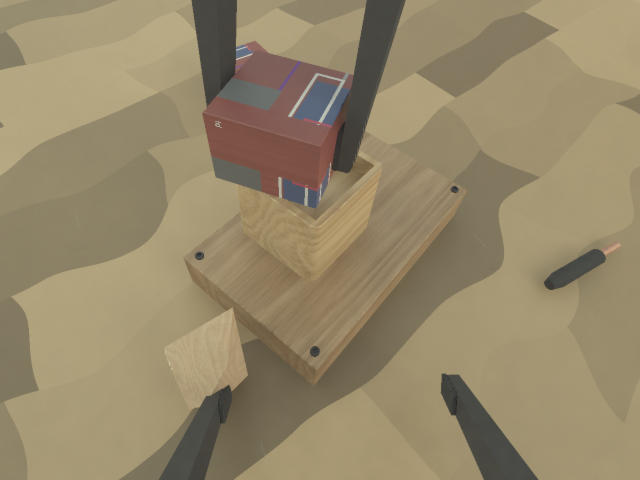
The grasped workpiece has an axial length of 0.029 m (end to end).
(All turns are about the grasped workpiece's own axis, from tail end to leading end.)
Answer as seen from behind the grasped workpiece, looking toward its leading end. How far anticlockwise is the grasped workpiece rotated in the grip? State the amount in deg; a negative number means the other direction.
-2
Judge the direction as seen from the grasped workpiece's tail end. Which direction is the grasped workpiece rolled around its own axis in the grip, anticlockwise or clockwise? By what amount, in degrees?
2° clockwise
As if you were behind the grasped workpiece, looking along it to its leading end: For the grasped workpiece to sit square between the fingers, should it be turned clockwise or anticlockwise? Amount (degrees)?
2° anticlockwise
